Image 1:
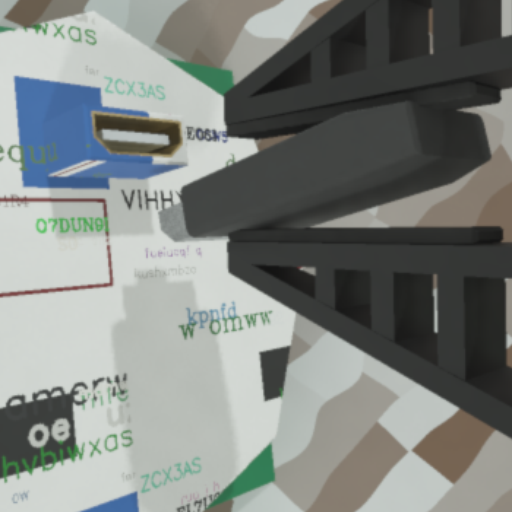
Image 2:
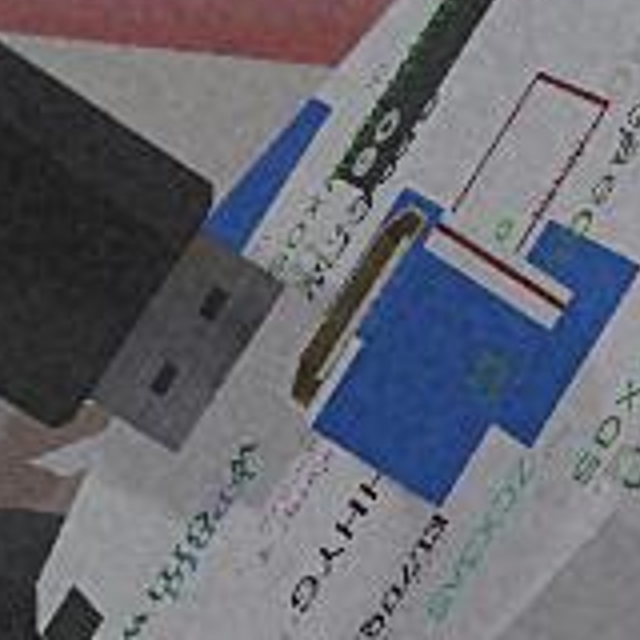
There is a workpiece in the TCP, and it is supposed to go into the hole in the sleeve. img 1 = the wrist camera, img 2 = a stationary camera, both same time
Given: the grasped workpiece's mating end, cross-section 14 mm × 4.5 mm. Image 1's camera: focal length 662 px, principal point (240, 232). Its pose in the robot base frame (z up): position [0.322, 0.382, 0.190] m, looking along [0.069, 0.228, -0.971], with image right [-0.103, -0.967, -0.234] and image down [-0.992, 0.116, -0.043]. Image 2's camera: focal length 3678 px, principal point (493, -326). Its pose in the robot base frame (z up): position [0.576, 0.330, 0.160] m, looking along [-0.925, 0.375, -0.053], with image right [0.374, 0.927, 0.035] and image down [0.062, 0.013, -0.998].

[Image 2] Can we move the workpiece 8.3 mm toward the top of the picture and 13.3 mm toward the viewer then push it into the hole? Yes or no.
No. Swing the workpiece's rear end 6° away from the viewer, pivoting on its leading end. Then make that move, and guide it straight in.
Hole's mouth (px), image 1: (140, 135)
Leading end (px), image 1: (198, 226)
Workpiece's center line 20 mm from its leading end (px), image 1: (294, 190)
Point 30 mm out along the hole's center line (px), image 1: (299, 73)
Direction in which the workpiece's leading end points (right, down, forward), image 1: [-0.66, 0.22, 0.72]
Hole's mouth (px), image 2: (354, 302)
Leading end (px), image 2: (222, 361)
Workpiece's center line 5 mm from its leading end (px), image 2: (169, 327)
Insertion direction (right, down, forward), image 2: [0.76, 0.55, 0.34]
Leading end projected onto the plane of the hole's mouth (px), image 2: (227, 364)
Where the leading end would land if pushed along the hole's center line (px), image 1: (196, 226)
